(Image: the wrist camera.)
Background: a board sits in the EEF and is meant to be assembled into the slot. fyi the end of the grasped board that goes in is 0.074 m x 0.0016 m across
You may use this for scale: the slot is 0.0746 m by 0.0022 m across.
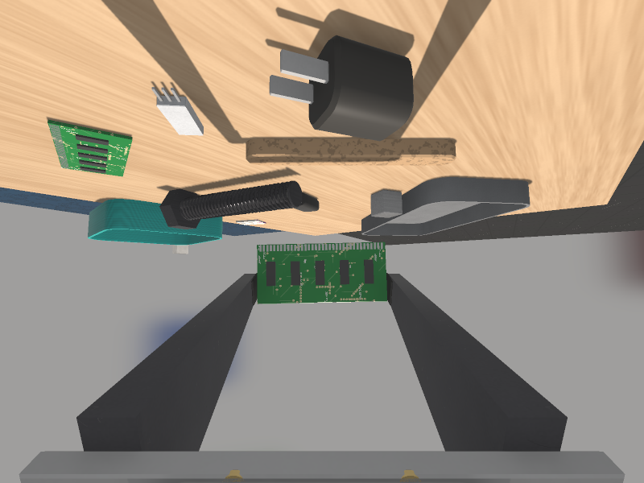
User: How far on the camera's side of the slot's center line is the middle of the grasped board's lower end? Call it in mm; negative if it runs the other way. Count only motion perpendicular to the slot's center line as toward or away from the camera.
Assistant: -12

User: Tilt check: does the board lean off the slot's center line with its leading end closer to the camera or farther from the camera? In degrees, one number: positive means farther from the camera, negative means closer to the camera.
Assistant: -1
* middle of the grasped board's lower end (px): [321, 243]
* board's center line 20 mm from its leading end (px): [321, 278]
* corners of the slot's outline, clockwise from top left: [257, 159], [388, 159], [387, 161], [257, 161]
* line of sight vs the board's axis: 85°
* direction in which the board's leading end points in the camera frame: [-0.02, -1.00, 0.09]
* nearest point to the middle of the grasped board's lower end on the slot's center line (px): [323, 241]
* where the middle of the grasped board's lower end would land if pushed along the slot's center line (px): [320, 168]
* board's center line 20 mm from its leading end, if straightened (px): [321, 278]
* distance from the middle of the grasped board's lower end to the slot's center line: 13 mm
